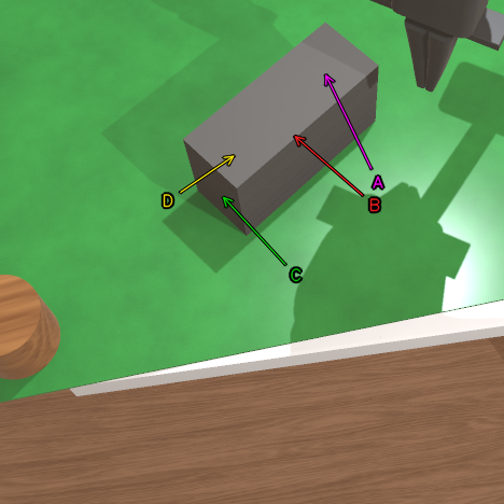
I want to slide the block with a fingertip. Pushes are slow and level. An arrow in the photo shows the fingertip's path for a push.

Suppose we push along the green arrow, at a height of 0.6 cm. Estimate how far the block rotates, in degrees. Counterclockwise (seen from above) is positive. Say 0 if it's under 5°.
-31
